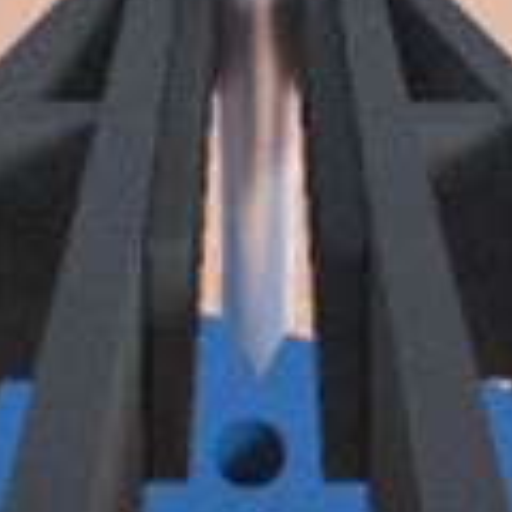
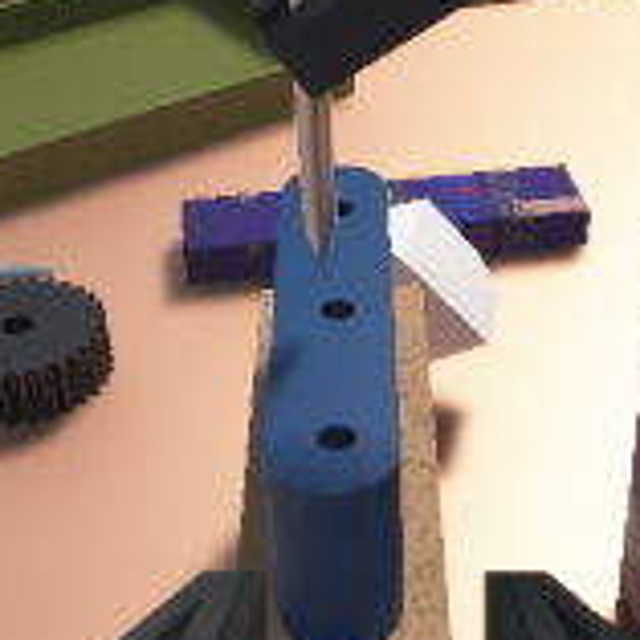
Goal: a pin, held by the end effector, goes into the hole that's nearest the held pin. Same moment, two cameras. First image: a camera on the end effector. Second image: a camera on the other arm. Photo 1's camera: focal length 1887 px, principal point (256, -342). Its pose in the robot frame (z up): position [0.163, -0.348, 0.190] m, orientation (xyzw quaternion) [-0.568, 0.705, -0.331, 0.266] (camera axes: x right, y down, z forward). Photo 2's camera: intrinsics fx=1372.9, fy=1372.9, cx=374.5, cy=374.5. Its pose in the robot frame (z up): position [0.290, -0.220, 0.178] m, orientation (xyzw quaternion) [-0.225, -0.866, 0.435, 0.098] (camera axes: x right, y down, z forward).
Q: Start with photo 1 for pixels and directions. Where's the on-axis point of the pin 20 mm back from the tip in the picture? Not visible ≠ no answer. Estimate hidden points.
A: (255, 186)
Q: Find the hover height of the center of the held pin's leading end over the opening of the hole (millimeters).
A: 7.0
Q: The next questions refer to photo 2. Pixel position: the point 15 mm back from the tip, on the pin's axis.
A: (317, 167)
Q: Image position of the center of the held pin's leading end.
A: (322, 267)
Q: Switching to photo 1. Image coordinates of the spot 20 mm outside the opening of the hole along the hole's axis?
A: (248, 281)
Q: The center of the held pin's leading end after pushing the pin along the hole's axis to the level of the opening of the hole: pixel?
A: (255, 428)
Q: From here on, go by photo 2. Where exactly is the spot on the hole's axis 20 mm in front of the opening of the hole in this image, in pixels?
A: (331, 180)
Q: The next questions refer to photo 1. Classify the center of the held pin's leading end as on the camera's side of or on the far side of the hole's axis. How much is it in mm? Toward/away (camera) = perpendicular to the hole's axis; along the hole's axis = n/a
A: 1.7 mm to the far side
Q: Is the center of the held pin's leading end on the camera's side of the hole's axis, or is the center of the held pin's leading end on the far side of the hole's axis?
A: Far side
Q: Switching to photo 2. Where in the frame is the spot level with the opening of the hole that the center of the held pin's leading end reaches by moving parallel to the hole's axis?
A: (325, 310)
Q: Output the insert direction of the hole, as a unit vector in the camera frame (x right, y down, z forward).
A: [0.03, 0.80, 0.60]
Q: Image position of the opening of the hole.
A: (337, 309)
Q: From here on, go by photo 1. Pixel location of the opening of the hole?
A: (249, 452)
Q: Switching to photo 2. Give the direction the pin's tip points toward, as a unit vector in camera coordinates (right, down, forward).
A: [0.03, 0.80, 0.60]
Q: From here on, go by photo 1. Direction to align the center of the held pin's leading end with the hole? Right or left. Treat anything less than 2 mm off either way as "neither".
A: neither
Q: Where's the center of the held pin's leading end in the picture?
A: (255, 372)
